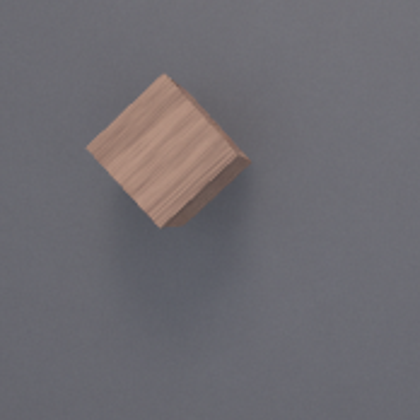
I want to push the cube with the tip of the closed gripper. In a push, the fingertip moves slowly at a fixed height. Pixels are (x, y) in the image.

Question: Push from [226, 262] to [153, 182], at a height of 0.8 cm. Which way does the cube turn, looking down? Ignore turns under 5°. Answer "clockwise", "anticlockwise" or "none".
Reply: clockwise
